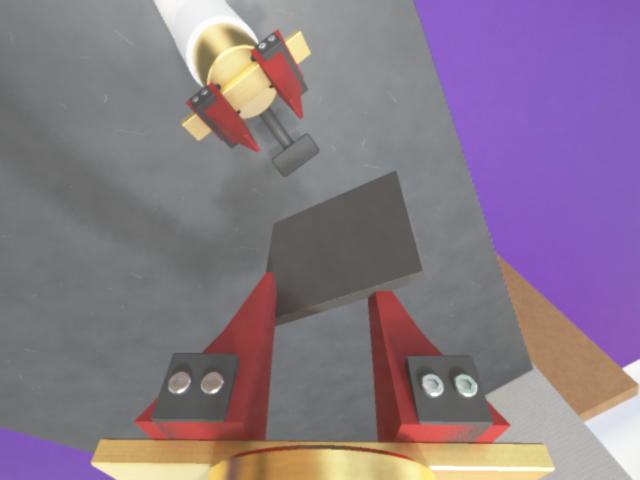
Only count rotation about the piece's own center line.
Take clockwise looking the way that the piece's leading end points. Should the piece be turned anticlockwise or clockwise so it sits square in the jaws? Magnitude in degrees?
Clockwise, 29 degrees
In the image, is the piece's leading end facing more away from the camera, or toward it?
Away
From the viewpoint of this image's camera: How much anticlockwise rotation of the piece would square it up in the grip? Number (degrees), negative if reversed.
-29
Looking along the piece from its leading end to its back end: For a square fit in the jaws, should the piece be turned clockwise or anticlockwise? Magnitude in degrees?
Anticlockwise, 29 degrees
